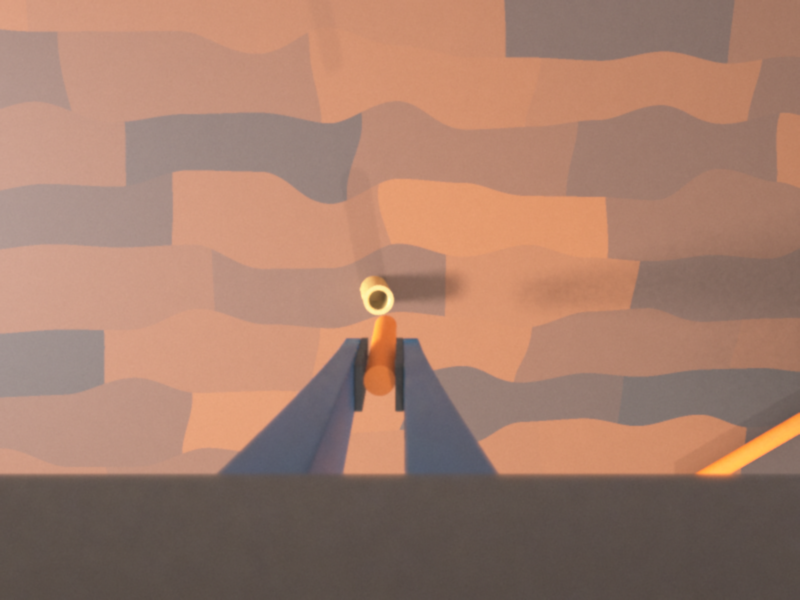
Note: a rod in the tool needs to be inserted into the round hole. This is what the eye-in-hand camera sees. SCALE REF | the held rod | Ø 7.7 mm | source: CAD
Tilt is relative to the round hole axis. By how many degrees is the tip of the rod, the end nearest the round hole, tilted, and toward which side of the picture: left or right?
6.1° to the right
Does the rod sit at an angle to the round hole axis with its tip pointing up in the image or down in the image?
Down
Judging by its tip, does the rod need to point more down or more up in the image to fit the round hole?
up
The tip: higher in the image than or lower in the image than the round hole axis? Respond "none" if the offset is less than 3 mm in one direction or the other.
Lower
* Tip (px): (385, 325)
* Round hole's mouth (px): (378, 300)
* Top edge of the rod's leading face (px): (385, 315)
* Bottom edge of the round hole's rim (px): (378, 310)
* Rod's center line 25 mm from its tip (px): (384, 340)
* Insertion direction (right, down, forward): [-0.11, -0.19, 0.98]
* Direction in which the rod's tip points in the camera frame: [0.00, -0.14, 0.99]
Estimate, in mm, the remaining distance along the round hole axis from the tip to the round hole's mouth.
Can't tell exactly from nearly end-on: probably 22 to 49 mm. A look from the side would settle it.
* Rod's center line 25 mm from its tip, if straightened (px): (392, 343)
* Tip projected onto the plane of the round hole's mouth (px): (380, 310)
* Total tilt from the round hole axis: 6.7°
